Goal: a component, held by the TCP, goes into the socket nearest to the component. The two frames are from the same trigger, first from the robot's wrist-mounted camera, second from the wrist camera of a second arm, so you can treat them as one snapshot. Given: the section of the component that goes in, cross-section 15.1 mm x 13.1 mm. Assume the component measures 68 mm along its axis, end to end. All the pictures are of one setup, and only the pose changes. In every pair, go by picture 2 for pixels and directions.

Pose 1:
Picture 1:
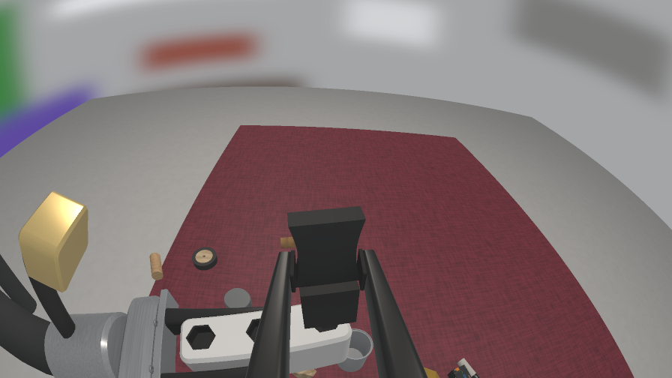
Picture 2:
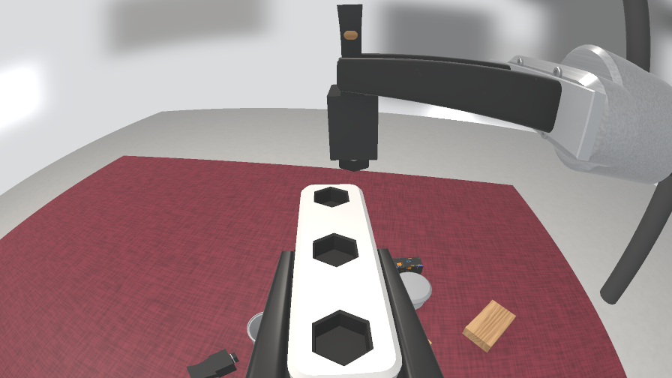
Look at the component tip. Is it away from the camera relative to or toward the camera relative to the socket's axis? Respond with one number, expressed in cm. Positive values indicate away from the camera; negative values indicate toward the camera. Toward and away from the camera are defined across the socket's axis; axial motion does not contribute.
0.0

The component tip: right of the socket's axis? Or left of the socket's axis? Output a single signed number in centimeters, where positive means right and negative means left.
1.0
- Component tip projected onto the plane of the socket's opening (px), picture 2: (352, 197)
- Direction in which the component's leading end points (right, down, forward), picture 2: [0.04, 0.86, 0.51]

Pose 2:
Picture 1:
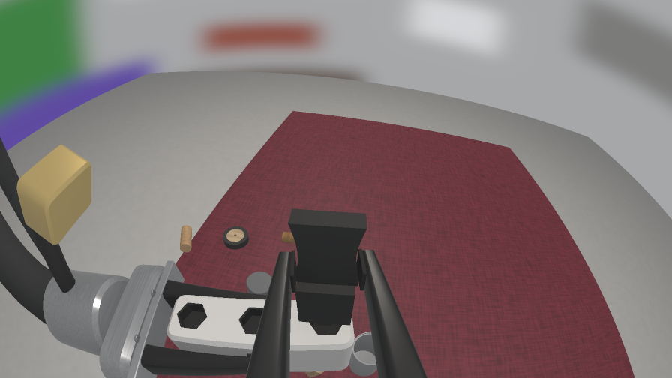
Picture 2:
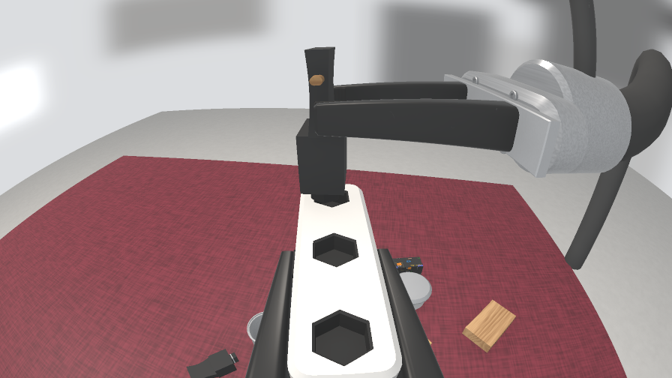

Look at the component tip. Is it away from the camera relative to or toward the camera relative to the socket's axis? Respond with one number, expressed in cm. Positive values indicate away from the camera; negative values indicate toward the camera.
0.0

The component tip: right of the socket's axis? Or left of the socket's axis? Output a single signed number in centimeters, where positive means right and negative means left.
-0.3
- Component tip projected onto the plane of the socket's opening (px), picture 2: (325, 196)
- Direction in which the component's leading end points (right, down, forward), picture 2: [0.01, 0.86, 0.50]
